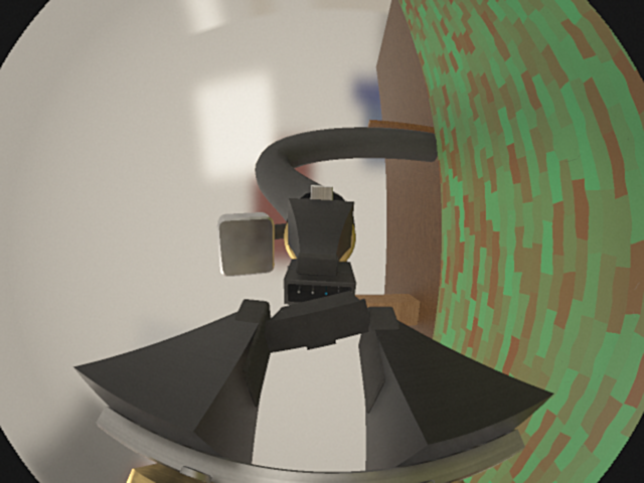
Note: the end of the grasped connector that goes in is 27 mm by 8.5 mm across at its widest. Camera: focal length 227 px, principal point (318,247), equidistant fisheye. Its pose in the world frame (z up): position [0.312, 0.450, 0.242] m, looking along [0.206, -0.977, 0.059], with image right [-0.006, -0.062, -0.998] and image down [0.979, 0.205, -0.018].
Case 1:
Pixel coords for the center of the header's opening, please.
(319,294)
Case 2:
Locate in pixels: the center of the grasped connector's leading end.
(318,309)
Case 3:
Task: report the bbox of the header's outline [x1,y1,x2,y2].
[287, 283, 352, 305]
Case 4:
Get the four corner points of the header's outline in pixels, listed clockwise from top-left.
(287,283), (352,286), (350,305), (287,301)
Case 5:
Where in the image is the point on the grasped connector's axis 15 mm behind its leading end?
(317,319)
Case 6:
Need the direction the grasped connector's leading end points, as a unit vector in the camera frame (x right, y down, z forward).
[0.01, 0.07, 1.00]
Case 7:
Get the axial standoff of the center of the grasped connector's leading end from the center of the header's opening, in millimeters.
14.2
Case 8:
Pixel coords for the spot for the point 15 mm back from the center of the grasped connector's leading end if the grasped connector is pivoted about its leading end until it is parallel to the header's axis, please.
(316,335)
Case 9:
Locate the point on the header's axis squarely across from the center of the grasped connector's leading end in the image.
(318,312)
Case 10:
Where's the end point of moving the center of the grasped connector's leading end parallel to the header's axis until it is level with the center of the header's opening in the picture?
(319,292)
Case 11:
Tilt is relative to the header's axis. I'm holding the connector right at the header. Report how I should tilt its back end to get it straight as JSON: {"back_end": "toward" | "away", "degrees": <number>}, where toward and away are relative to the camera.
{"back_end": "away", "degrees": 21}
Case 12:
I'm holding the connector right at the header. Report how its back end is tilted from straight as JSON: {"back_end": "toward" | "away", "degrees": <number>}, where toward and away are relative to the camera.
{"back_end": "toward", "degrees": 21}
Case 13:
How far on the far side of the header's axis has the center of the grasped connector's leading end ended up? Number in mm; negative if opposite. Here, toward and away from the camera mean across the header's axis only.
-1.3
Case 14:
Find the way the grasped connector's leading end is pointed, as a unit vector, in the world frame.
[0.28, -0.96, 0.04]
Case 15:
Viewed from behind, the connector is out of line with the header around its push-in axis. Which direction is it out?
Counterclockwise
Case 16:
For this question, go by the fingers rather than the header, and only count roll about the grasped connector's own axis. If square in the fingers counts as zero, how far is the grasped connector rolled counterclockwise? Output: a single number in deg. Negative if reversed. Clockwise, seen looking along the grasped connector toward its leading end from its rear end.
17
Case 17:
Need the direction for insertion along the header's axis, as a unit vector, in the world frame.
[-0.09, -1.00, 0.03]
